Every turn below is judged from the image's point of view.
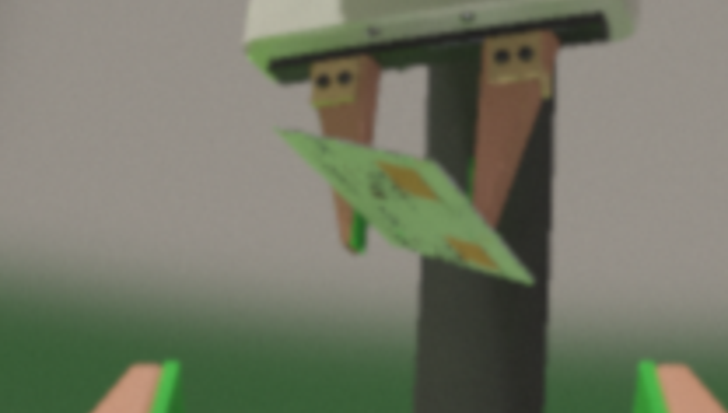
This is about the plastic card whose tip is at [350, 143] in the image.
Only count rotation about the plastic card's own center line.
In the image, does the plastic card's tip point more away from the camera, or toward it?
Toward

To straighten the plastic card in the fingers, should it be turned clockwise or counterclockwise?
Counterclockwise

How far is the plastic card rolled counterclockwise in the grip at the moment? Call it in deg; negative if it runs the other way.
-19
